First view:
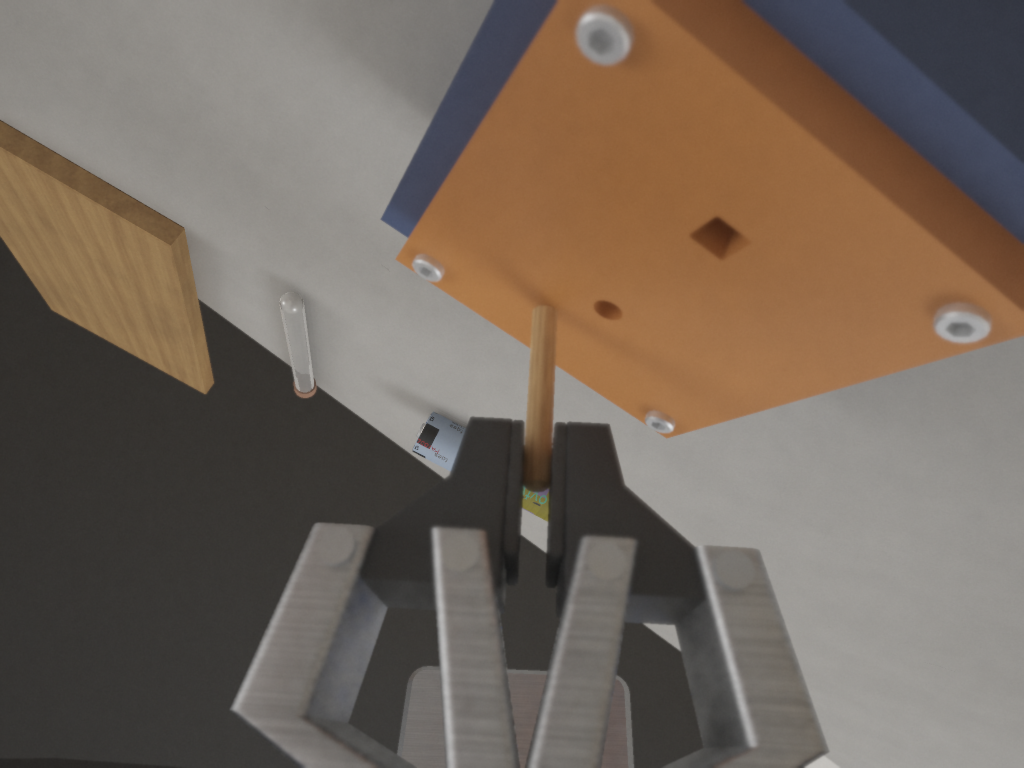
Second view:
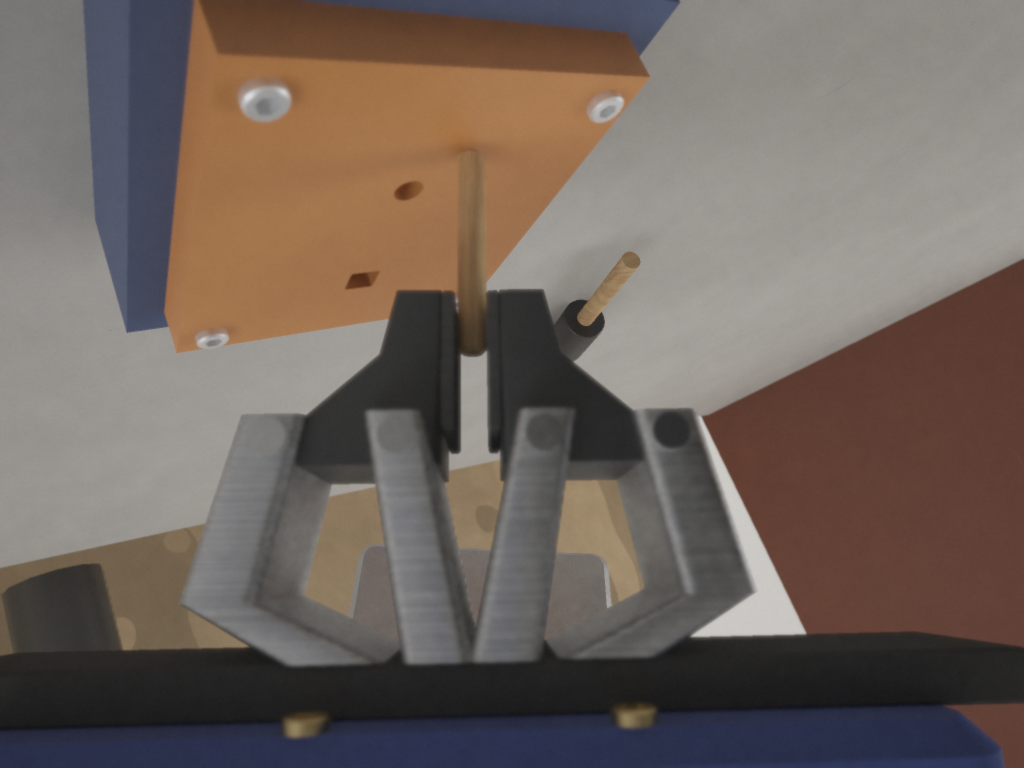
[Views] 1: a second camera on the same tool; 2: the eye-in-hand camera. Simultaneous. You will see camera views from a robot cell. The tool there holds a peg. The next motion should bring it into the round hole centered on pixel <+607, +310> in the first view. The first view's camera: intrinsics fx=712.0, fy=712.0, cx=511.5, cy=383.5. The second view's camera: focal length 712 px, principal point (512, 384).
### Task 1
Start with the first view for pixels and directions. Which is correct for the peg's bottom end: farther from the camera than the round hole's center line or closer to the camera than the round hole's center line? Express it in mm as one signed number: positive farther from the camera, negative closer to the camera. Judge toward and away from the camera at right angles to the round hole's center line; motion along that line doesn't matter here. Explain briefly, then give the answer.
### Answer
The first view: tip at (545, 309), round hole at (607, 310)
The second view: tip at (471, 154), round hole at (408, 190)
Let g be the gap along the axis, d the offset away from the first view's camera, and s the offset to the right in the first view
s ≈ -9.1 mm
In the first view it looks 4.0 mm out along the axis: 0.85 g + 0.53 d + 0.03 s = 4.0
In the second view it looks -1.6 mm out along the axis: 0.86 g - 0.49 d - 0.14 s = -1.6
Solving: g = 0.7 mm, d = 7.0 mm
=> 7.0
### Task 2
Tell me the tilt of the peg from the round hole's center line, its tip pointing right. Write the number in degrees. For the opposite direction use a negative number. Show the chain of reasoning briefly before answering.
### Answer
Tip at (545, 309)
30 mm back along its center line: (536, 481)
If it were straight, that would be at (464, 465)
The difference has a component of 71.2 px right
At about 6.82 px/mm, that's 71.2 / 6.82 = 10.4 mm
Its tail end leans asin(10.4 / 30) = 20° that way, so its tip points left
=> -20
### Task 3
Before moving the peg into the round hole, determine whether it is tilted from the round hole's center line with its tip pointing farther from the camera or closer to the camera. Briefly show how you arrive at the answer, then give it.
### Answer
If it were straight, the peg would be seen about 60° from end-on
It's seen about 56° from end-on
Its tail end leans 60 - 56 = 4° closer to the camera, so its tip points farther from the camera
=> Farther
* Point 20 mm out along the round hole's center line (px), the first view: (558, 417)
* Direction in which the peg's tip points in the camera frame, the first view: [0.06, -0.89, 0.46]
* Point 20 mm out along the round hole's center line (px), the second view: (454, 303)
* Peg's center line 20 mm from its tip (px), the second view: (471, 279)
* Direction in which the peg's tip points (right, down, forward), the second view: [-0.02, -0.97, 0.25]
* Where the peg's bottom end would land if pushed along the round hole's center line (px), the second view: (469, 150)
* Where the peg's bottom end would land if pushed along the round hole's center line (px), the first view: (546, 305)
